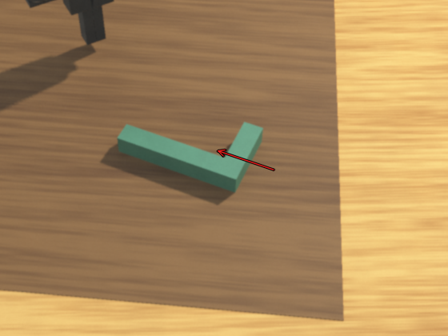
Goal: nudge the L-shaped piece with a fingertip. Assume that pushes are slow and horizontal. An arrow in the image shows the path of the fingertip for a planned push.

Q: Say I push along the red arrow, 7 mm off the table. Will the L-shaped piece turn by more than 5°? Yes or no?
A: Yes
